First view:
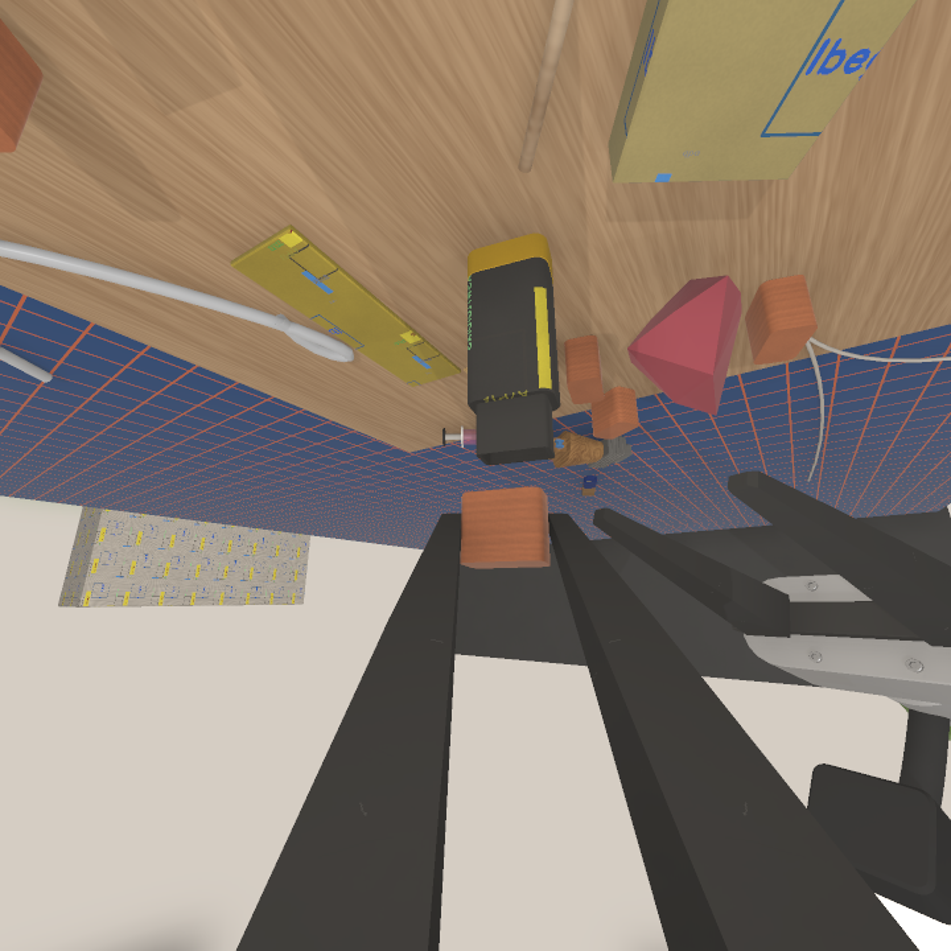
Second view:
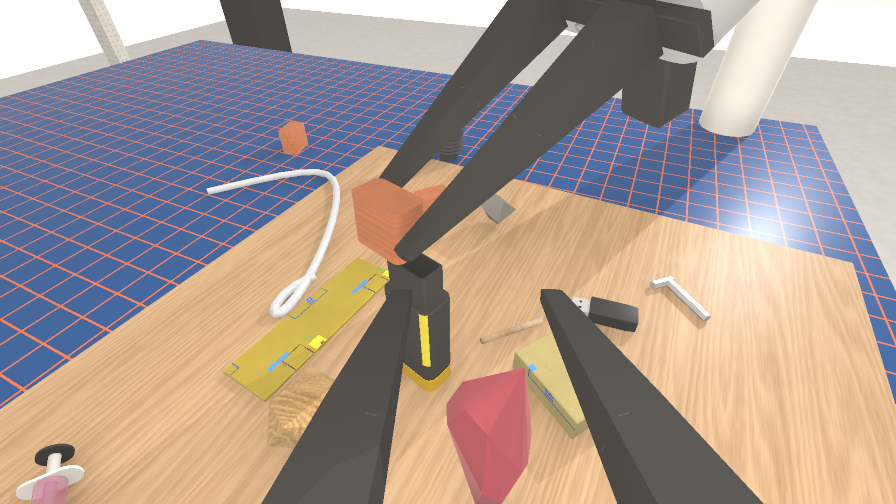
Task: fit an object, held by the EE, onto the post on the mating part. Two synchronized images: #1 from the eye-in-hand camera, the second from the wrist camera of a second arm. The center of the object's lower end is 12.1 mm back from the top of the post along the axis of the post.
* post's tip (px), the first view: (515, 456)
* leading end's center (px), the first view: (504, 495)
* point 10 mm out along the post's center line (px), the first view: (516, 483)
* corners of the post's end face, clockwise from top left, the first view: (474, 454), (548, 446), (555, 458), (487, 465)
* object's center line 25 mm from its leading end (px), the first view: (505, 563)
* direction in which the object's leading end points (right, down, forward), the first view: [0.01, -0.95, 0.32]
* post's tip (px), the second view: (414, 261)
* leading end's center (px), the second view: (390, 244)
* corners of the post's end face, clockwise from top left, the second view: (384, 257), (405, 243), (444, 266), (423, 282)
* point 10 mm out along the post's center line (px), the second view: (412, 245)
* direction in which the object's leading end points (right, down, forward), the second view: [-0.03, 0.79, 0.61]
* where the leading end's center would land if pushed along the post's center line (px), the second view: (392, 264)
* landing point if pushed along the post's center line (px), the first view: (504, 464)
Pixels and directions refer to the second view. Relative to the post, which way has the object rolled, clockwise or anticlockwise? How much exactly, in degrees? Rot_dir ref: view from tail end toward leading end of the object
0 degrees
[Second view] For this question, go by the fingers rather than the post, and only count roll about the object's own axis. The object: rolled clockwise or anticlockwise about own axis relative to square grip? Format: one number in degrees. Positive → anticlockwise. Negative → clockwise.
19
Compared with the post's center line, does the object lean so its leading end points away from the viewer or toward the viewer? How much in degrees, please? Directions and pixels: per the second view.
toward, 2 degrees
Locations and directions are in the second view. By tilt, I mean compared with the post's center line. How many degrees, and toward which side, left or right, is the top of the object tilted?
2 degrees, right
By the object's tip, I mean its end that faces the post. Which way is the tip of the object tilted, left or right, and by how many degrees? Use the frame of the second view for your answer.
Left, 2 degrees
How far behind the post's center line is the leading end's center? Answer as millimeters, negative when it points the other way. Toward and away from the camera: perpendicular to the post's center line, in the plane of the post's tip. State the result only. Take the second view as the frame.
-0.1
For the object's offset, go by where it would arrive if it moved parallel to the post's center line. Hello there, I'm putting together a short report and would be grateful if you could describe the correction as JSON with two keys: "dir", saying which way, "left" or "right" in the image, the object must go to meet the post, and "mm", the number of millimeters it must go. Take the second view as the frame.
{"dir": "right", "mm": 10.2}
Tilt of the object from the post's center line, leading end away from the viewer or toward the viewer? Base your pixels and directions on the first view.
away
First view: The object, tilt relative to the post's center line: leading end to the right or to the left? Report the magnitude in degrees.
right, 1 degree
